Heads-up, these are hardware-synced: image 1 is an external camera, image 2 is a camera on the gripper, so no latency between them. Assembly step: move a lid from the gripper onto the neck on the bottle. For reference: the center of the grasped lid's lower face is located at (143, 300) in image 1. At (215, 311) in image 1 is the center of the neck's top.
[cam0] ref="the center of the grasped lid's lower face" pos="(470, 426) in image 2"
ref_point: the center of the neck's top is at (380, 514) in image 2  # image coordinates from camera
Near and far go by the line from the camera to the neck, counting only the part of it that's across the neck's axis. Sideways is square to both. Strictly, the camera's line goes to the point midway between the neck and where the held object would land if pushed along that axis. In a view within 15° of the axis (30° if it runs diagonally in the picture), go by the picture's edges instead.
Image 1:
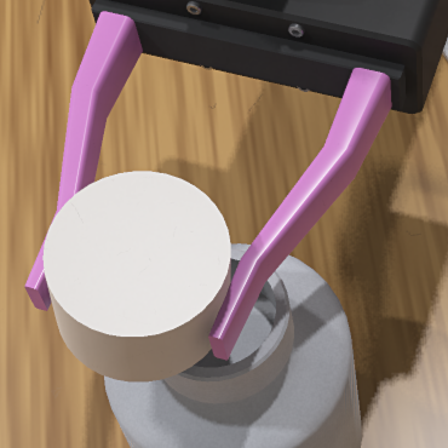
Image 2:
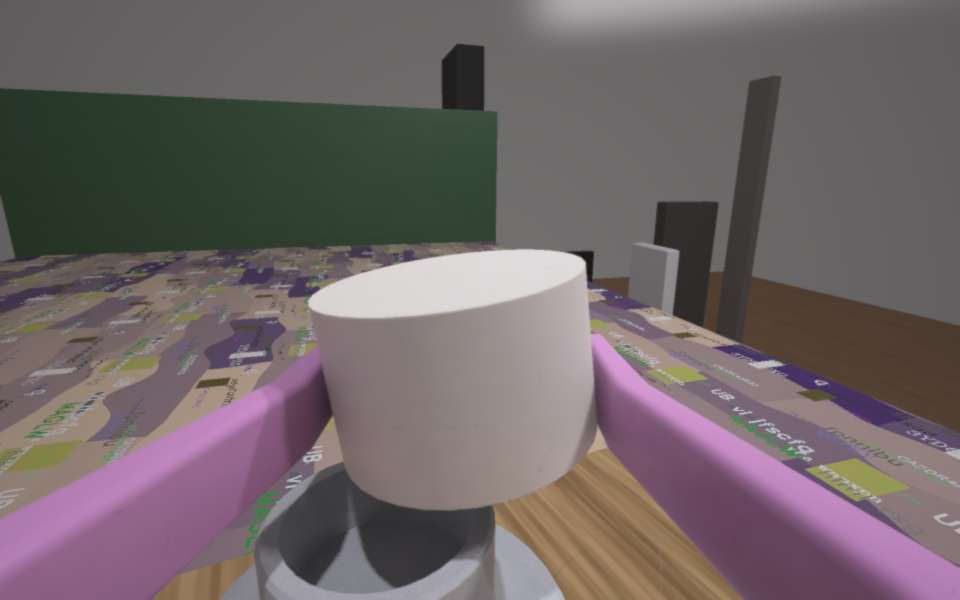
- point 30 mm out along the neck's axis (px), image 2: (372, 368)
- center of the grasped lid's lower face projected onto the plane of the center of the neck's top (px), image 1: (151, 322)
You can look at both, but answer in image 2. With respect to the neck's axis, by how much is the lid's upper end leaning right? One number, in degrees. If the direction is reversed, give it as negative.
-8
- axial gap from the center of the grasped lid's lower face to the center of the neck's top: 14 mm
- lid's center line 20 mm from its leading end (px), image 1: (139, 269)
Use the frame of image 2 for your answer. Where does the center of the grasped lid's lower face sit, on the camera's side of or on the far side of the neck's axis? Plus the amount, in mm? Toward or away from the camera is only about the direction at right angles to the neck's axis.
6 mm to the far side
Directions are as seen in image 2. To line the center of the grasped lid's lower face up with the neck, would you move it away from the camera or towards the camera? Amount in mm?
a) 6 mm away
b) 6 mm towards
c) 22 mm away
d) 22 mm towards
b
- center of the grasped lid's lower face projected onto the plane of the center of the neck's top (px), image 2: (470, 486)
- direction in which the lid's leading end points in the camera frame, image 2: [0.13, 0.96, 0.25]
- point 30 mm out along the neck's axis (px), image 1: (201, 262)
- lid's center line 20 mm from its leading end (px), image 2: (456, 333)
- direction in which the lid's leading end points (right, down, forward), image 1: [-0.09, 0.56, 0.82]
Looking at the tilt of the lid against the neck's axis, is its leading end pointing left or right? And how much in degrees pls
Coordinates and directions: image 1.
6 deg left
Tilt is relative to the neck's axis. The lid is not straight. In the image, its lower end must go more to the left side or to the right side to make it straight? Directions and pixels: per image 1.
right
